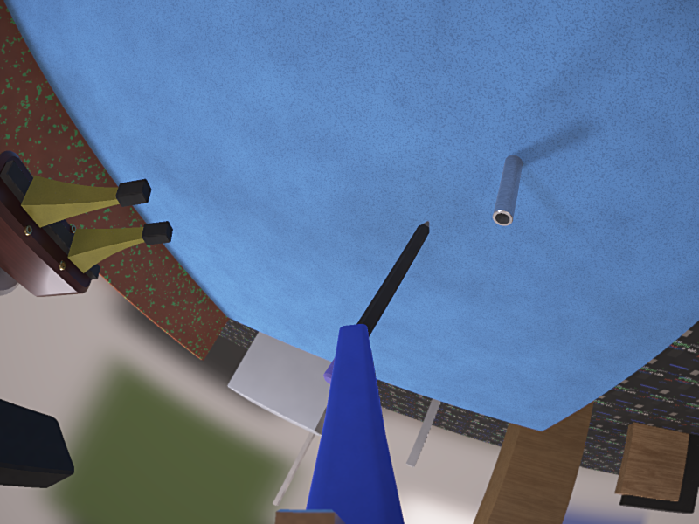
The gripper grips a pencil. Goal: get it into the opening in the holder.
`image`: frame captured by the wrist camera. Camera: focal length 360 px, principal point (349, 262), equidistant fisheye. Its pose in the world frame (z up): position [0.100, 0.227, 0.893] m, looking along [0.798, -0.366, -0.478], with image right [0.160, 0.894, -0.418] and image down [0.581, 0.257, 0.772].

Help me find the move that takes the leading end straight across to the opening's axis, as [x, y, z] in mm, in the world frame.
[-5.0, 40.1, 0.0]
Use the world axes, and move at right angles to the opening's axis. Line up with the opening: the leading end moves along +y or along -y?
+y
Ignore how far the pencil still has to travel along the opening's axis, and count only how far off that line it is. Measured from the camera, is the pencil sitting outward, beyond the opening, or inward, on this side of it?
Outward
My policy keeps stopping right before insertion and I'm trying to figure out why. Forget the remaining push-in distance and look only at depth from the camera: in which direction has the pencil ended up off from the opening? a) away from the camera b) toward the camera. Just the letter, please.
a
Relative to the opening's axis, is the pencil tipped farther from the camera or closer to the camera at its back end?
closer
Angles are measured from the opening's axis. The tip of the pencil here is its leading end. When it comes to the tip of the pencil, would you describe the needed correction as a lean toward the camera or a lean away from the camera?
Toward
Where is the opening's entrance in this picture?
(502, 218)
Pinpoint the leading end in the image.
(428, 220)
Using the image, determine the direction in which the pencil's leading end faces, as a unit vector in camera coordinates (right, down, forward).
[0.46, -0.60, 0.65]
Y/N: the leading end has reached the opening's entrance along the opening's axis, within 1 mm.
no
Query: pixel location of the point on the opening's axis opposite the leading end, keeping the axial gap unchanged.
(499, 232)
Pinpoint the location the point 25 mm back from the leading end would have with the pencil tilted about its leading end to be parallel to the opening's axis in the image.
(414, 254)
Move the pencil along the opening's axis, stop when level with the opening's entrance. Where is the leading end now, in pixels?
(433, 208)
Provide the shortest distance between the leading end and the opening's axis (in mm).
40.4
